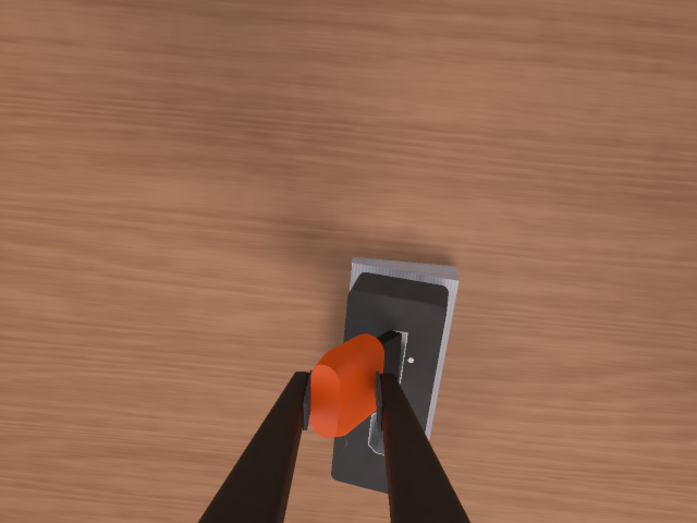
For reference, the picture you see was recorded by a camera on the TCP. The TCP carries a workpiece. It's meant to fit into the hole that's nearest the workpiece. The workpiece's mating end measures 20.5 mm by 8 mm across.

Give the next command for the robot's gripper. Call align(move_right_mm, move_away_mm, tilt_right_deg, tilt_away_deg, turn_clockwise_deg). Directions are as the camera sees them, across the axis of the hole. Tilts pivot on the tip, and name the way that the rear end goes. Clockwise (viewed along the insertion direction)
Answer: align(0.4, 1.9, 21, 5, 6)
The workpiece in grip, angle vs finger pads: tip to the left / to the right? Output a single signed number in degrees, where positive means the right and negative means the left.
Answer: 31
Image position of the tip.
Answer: (390, 357)
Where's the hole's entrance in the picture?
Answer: (391, 356)
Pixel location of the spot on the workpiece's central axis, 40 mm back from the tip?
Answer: (325, 400)
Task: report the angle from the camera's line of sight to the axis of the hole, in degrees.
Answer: 33 degrees
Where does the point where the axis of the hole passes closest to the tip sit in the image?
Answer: (389, 362)
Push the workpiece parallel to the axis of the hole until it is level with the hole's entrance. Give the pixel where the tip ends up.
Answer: (391, 351)
